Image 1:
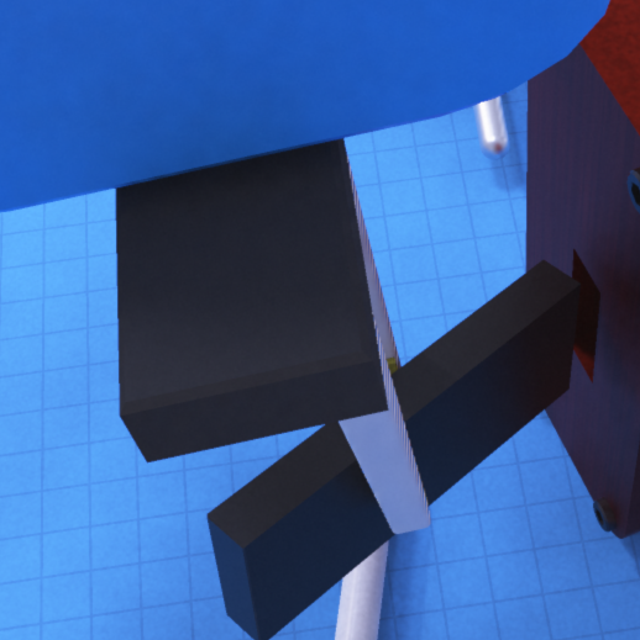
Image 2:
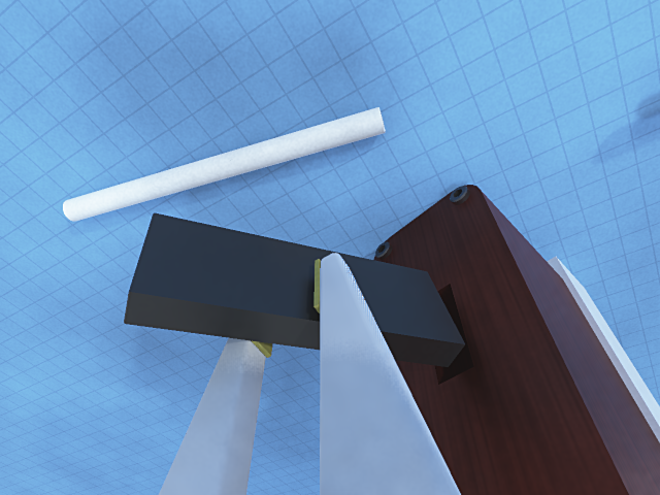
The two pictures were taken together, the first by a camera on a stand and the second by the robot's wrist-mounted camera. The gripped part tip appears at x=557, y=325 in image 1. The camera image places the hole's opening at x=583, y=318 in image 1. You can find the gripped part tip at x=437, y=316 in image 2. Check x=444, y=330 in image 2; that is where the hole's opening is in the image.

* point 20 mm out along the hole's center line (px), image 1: x=457, y=366
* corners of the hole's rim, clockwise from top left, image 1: x=573, y=247, x=600, y=293, x=592, y=383, x=568, y=340
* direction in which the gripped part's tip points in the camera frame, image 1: [0.69, -0.54, 0.49]
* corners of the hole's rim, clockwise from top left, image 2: x=421, y=301, x=450, y=283, x=473, y=366, x=438, y=384
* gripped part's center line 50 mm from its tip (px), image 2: x=206, y=274
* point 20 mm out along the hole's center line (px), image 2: x=385, y=282
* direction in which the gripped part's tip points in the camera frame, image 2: [0.92, 0.20, 0.33]
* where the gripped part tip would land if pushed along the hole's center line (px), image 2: x=447, y=324
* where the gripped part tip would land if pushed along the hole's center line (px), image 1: x=580, y=317
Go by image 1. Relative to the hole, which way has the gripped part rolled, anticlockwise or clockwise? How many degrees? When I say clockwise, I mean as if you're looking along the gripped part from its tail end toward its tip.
anticlockwise, 7°
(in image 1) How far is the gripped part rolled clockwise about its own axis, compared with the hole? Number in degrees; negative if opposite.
-7
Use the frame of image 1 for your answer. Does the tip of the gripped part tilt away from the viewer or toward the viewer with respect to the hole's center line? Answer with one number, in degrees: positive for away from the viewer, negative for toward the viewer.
20
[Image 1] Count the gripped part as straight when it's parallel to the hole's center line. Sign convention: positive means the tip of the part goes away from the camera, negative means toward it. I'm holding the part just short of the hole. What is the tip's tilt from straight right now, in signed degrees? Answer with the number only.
20
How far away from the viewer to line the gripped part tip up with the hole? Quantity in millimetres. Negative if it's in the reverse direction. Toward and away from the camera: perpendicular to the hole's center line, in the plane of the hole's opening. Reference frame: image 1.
-1.5
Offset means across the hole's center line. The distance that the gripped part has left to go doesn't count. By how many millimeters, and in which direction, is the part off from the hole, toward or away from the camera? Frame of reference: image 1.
1.5 mm away from the camera
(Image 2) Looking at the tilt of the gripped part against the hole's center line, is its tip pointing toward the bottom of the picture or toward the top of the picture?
up
